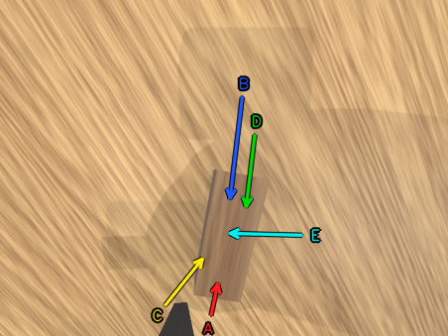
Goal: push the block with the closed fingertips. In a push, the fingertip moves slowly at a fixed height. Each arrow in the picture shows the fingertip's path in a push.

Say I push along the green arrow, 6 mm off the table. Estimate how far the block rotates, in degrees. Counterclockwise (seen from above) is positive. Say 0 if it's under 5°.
-6
